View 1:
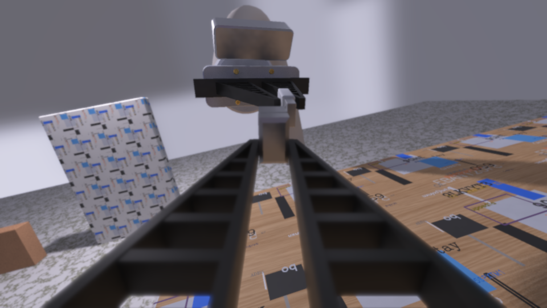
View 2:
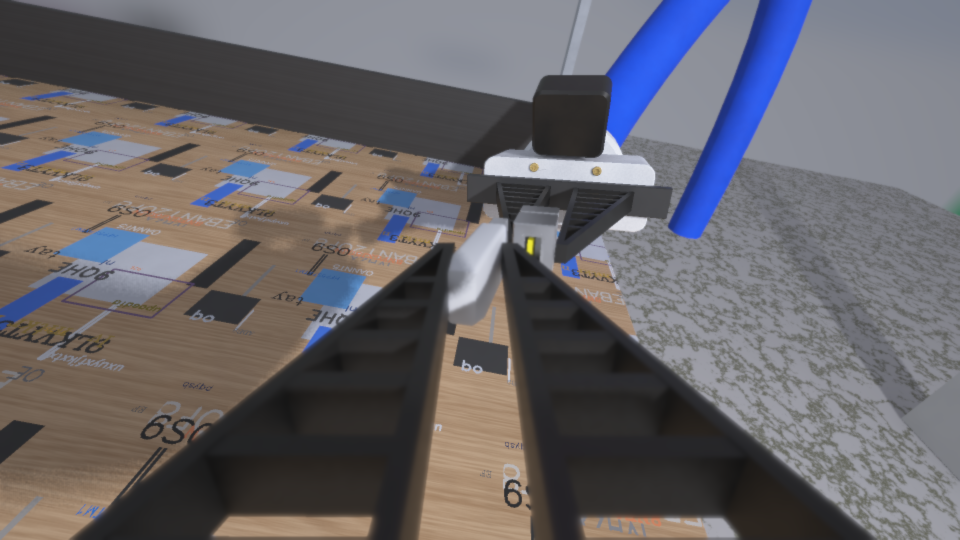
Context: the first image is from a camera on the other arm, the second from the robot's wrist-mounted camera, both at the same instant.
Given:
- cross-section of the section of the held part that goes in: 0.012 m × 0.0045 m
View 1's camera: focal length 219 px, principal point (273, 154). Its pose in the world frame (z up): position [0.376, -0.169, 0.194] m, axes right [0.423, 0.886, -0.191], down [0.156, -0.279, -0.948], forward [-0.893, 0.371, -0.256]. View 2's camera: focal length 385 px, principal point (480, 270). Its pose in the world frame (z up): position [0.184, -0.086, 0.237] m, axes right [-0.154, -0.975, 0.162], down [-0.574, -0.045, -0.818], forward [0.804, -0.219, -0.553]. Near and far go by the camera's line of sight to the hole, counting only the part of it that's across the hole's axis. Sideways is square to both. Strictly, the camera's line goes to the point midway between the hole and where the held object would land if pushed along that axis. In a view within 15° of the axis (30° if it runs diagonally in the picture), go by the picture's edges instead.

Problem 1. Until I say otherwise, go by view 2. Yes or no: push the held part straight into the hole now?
No. Swing the held part's back end 2.2° away from the camera, pivoting on its tip. Shift the held part 11 mm right and 1 mm away from the camera. Then push it straight in.
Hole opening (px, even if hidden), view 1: (271, 126)
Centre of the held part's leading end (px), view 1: (291, 115)
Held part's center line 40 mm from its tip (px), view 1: (282, 99)
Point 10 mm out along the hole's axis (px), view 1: (270, 120)
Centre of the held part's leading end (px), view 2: (499, 237)
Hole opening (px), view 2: (531, 256)
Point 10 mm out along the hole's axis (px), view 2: (527, 269)
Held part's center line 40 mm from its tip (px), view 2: (466, 291)
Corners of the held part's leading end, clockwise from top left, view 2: (493, 217), (508, 218), (506, 257), (491, 256)
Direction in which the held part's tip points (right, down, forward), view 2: [0.22, -0.35, 0.91]
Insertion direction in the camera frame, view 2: [0.23, -0.38, 0.90]
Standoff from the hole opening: 0 mm
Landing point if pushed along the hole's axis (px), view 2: (500, 237)
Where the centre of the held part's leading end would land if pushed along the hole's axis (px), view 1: (291, 115)
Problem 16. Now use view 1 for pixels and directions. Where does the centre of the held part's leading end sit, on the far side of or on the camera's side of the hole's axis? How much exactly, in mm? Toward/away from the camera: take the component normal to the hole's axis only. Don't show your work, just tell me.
Camera's side, 2 mm
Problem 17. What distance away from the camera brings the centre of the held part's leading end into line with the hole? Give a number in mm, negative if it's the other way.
2
